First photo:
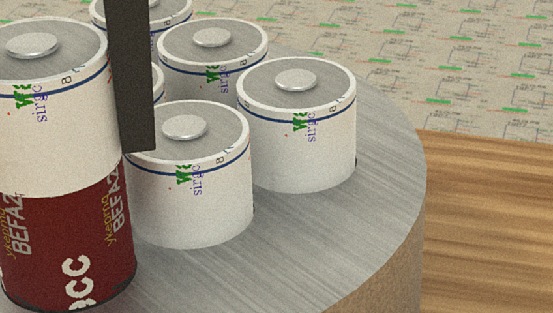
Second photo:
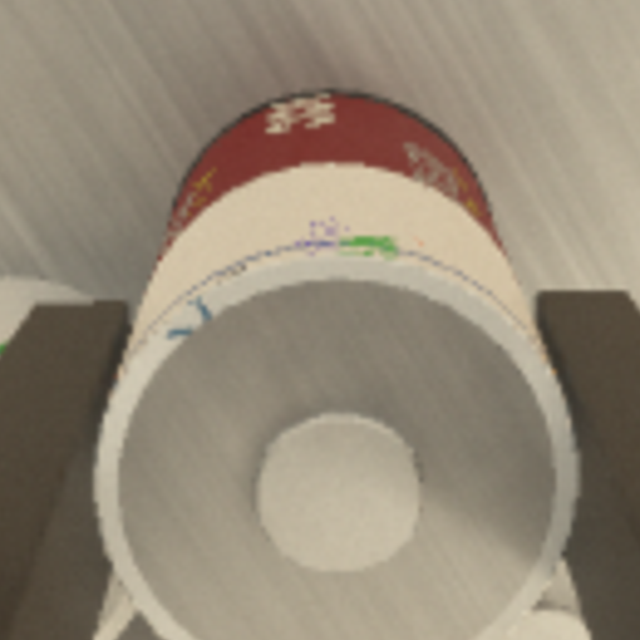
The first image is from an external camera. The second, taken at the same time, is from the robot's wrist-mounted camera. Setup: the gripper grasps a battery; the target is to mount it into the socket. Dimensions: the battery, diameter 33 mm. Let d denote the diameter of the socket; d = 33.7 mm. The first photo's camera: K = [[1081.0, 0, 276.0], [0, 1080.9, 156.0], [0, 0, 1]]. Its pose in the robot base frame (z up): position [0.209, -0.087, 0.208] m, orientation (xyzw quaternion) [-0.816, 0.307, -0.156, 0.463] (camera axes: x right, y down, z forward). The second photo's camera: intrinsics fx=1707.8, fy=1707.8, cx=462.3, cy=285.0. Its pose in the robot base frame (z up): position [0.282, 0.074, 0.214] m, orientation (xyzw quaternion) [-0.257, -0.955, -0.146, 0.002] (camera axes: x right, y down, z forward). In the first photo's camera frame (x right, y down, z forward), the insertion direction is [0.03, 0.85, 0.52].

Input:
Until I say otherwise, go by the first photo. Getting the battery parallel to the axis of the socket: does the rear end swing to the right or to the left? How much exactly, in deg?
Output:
0 deg
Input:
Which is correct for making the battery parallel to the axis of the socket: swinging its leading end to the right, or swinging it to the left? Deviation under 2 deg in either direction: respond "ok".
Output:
ok
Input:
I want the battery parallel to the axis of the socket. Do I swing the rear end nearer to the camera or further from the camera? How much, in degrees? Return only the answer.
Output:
0 deg
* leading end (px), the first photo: (69, 269)
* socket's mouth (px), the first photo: (69, 270)
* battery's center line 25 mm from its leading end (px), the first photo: (55, 185)
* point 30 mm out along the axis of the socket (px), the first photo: (52, 168)
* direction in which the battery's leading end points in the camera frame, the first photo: [0.03, 0.85, 0.52]
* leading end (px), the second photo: (332, 255)
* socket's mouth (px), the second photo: (332, 252)
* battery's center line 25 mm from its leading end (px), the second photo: (334, 329)
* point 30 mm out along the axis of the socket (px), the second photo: (334, 344)
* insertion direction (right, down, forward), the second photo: [-0.08, -0.28, 0.96]
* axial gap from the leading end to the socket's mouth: 0.2 mm
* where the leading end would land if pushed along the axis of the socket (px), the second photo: (332, 254)
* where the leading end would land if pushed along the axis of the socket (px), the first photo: (69, 270)
